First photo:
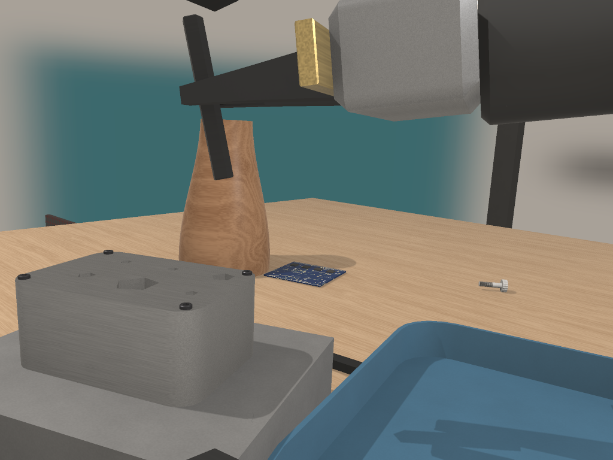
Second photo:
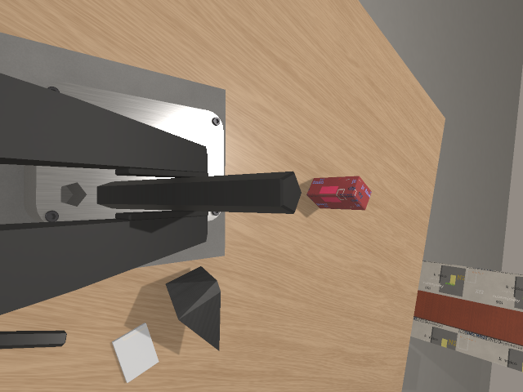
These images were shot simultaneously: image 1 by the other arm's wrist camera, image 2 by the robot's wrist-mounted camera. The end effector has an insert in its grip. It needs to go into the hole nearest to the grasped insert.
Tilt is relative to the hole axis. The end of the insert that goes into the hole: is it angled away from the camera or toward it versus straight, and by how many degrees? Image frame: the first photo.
Toward the camera, 6°

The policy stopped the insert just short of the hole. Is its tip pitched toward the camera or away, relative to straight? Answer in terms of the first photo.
Its tip is pitched toward the camera.

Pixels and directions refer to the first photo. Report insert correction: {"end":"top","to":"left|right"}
{"end":"top","to":"right"}

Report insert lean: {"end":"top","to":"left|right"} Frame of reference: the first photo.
{"end":"top","to":"left"}

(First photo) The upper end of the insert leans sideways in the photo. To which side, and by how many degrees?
Left, 12°
